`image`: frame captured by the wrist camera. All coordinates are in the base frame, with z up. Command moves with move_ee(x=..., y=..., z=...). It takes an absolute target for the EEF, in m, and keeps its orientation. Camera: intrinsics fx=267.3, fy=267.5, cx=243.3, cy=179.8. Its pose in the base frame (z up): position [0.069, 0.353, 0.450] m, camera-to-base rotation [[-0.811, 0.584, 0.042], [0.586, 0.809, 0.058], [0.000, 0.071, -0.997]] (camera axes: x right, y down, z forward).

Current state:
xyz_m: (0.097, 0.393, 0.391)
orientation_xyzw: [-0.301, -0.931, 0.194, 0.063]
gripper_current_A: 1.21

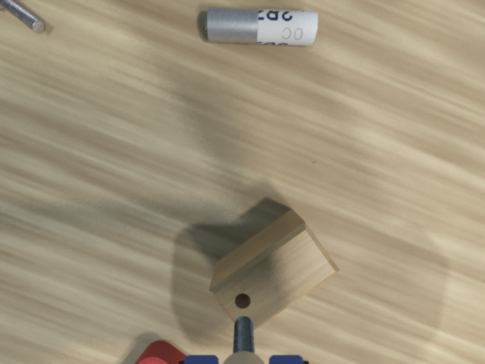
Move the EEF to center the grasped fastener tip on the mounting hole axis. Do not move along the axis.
move_ee(x=0.100, y=0.397, z=0.391)
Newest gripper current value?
1.21 A
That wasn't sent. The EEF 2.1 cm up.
move_ee(x=0.097, y=0.393, z=0.412)
